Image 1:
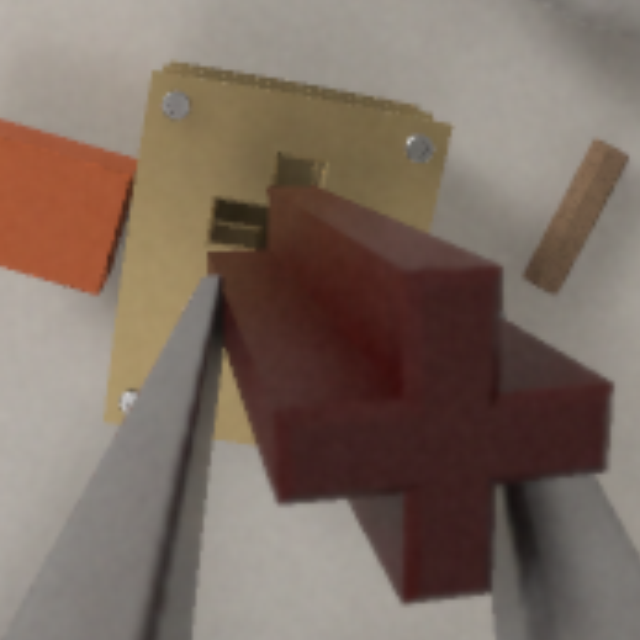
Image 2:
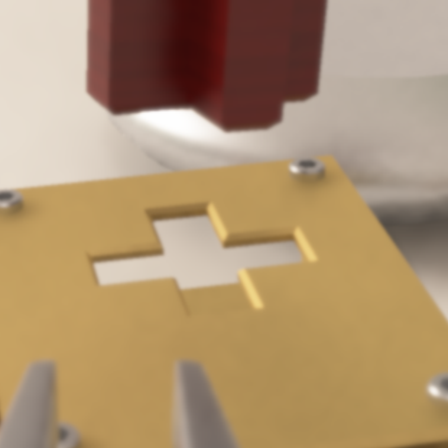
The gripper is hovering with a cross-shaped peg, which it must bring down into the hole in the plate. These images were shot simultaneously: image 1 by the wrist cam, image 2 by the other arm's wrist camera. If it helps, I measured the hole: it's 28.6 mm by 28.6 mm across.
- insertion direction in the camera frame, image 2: [0.04, 0.80, 0.60]
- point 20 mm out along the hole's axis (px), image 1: (292, 261)
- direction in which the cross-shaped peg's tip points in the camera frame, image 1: [-0.19, -0.21, 0.96]
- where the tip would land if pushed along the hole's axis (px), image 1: (287, 239)
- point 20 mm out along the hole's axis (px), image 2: (200, 115)
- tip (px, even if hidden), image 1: (291, 270)
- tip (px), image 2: (202, 102)
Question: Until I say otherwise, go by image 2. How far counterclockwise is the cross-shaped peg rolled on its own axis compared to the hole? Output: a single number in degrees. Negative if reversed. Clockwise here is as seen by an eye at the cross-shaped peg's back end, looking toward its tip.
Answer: 11
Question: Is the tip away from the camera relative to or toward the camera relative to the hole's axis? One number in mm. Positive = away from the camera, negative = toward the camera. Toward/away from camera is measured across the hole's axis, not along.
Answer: -1.1
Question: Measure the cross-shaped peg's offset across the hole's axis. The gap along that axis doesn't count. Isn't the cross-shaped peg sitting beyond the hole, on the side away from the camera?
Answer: No
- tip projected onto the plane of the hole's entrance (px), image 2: (201, 258)
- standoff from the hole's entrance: 22.1 mm
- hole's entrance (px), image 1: (288, 234)
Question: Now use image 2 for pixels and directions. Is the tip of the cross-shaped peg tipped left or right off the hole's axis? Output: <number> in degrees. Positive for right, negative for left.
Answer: -3
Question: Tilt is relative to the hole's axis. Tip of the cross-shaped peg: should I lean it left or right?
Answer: Right.
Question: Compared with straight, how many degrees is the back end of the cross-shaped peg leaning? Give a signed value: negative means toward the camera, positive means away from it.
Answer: +8°
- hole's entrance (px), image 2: (200, 254)
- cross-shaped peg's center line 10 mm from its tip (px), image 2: (207, 20)
